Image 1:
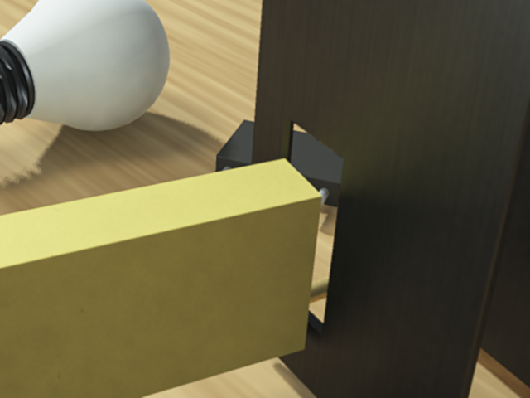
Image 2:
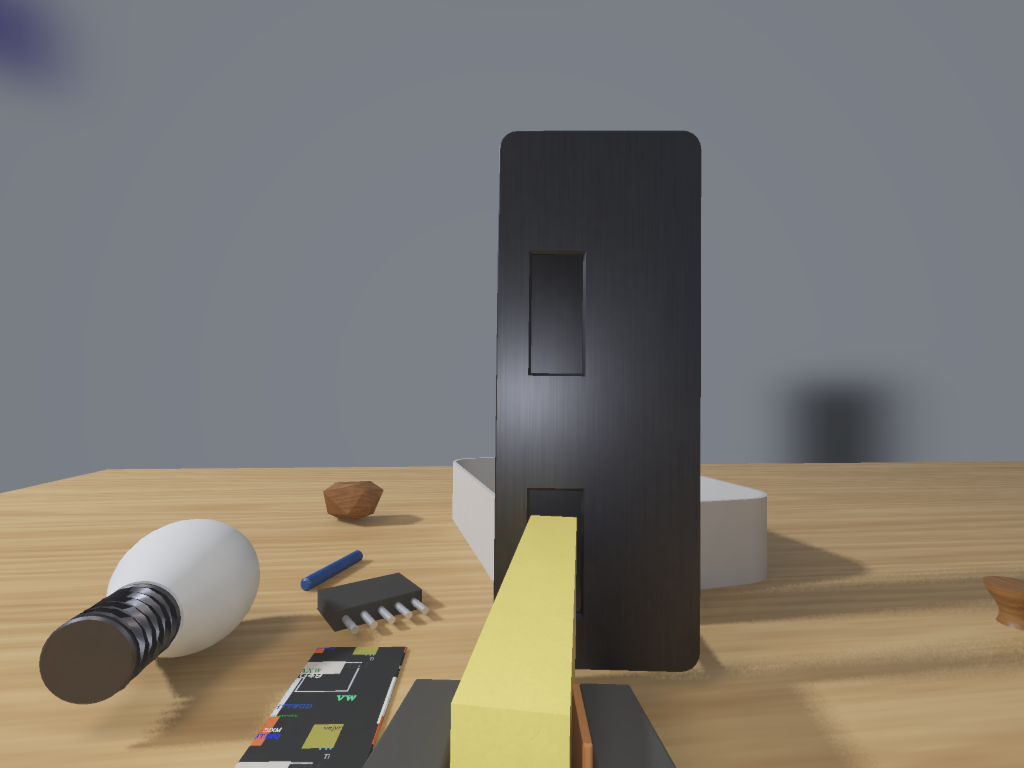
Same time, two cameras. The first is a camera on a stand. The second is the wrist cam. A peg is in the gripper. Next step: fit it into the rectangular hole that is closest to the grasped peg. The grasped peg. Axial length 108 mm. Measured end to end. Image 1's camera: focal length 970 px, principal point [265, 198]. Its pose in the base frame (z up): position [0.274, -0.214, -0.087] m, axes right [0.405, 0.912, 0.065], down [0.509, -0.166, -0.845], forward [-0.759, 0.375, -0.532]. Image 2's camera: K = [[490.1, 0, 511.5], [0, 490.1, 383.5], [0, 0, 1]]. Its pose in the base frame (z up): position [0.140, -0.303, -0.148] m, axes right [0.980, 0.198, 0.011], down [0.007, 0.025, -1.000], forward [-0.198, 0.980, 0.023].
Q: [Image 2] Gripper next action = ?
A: Tilt the peg's rear end 6.3° to the right, pivoting on its tip. Shift the peg 2.0 mm to the right and 7.3 mm nearer to the camera. Then slide it straight in.
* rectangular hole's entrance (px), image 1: [303, 227]
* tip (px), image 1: [294, 256]
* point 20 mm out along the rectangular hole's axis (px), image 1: [224, 253]
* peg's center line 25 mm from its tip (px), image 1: [190, 282]
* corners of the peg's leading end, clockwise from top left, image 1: [284, 158], [322, 195], [304, 349], [271, 307]
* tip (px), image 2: [553, 574]
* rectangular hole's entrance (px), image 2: [555, 552]
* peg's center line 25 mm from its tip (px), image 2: [548, 604]
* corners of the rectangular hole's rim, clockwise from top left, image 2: [529, 490], [581, 491], [580, 614], [528, 612]
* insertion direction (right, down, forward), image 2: [0.03, 0.02, 1.00]
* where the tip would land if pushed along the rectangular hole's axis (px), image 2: [552, 573]
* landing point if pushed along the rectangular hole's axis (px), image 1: [298, 254]
